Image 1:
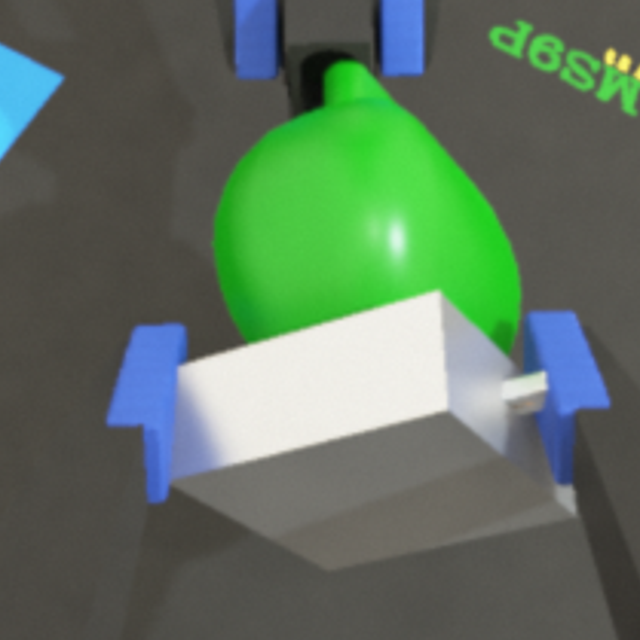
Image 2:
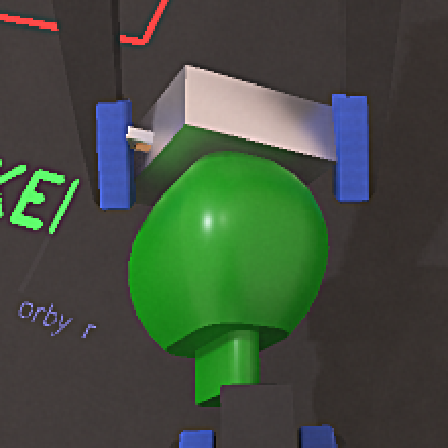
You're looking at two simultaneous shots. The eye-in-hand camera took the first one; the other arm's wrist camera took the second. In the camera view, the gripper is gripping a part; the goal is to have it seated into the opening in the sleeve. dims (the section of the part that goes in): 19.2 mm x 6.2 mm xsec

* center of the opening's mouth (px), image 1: (330, 96)
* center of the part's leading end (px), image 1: (366, 96)
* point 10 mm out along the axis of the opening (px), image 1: (331, 151)
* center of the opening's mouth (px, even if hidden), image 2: (255, 398)
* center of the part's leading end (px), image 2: (226, 398)
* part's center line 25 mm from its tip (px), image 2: (225, 272)
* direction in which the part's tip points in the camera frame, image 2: [0.03, 0.90, -0.44]
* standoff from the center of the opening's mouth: 0.2 mm
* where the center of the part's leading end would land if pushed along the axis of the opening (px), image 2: (226, 399)
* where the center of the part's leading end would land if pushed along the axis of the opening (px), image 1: (366, 95)
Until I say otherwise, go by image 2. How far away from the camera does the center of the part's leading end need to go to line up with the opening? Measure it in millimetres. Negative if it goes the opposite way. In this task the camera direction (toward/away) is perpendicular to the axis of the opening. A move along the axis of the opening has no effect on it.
-0.1
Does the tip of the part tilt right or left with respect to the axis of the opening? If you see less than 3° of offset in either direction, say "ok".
ok
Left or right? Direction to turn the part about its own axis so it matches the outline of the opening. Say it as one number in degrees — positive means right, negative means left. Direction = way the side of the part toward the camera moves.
-28.7
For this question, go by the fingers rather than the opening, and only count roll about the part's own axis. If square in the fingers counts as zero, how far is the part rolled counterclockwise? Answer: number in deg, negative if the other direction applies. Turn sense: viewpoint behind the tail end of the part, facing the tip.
+28.7
